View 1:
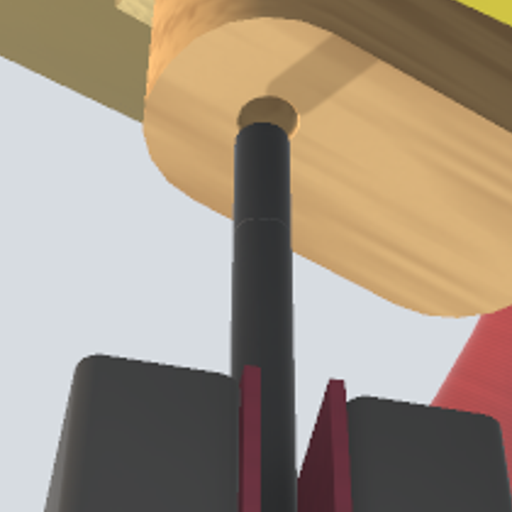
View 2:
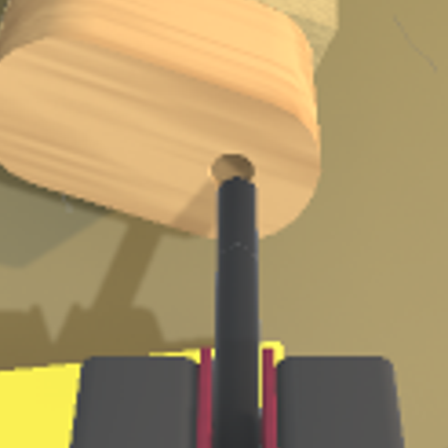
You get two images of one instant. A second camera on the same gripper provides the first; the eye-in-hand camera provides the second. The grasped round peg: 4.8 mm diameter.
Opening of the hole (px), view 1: (268, 121)
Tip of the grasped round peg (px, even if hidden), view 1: (262, 140)
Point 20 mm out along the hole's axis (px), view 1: (269, 279)
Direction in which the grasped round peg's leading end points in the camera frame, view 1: [0.01, -0.49, 0.87]
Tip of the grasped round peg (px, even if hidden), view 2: (237, 190)
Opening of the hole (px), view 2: (232, 171)
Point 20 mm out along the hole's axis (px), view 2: (231, 285)
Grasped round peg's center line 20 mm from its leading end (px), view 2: (237, 309)
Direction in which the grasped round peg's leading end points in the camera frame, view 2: [0.01, -0.49, 0.87]
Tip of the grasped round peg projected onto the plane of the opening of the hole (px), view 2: (237, 173)
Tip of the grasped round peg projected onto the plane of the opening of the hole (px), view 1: (262, 117)
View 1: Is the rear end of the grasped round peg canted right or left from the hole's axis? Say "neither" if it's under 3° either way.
neither
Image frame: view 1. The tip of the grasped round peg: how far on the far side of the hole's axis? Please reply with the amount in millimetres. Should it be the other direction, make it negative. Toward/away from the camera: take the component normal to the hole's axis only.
-0.4
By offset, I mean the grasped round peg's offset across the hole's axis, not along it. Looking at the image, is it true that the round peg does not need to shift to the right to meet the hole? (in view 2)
Yes
